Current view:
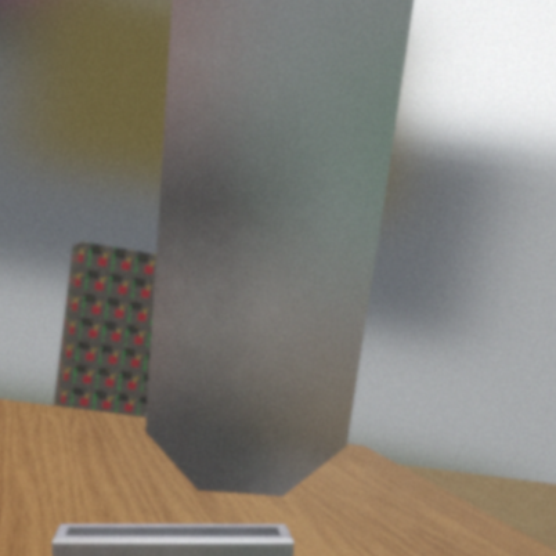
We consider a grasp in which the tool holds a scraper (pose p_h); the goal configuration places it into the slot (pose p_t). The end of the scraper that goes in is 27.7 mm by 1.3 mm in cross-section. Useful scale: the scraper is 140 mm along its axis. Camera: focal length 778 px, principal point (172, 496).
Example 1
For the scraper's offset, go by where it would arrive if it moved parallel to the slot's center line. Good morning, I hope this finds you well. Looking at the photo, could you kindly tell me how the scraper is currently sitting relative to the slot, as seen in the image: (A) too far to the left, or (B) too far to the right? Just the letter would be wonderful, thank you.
B

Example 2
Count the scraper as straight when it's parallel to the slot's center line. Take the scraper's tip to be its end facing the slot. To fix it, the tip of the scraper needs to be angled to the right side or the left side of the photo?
It needs to be angled to the right side.

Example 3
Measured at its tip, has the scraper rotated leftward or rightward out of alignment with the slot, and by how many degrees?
Leftward, 4°

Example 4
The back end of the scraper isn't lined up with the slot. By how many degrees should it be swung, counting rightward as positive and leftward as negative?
-4°

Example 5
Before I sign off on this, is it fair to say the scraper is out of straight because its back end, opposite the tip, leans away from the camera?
No

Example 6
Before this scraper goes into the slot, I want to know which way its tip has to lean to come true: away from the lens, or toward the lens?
Toward the lens

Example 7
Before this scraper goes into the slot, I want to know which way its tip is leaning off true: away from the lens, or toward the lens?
Away from the lens
